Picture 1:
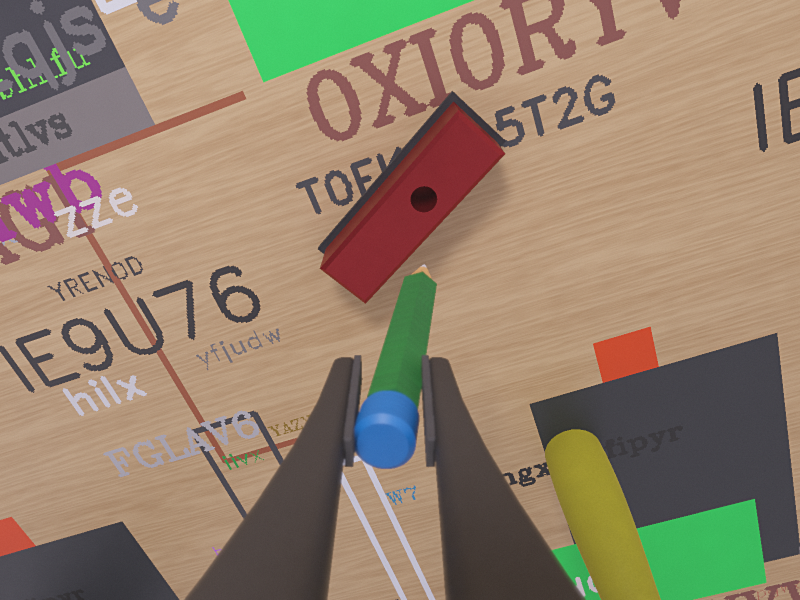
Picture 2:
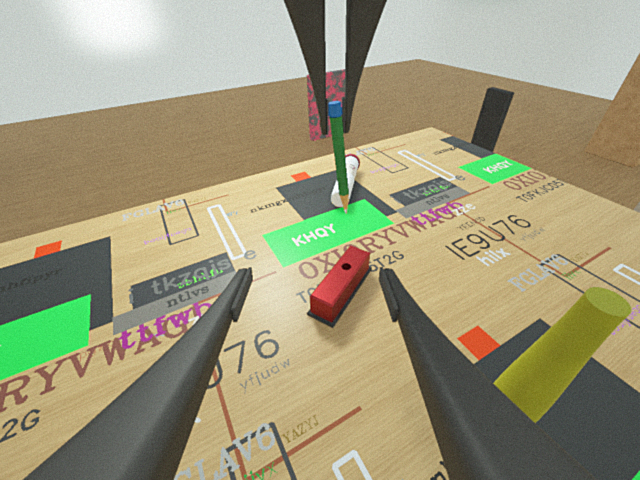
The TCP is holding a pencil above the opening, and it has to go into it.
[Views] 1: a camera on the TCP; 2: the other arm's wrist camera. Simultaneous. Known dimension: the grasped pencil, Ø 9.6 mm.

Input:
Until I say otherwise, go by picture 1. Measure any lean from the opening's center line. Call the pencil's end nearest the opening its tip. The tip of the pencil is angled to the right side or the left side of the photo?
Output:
It is angled to the right side.

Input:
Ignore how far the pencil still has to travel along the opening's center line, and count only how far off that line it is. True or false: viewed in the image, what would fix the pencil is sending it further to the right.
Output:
True

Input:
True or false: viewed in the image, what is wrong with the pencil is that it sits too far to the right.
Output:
False

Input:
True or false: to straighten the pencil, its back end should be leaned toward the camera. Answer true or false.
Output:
false
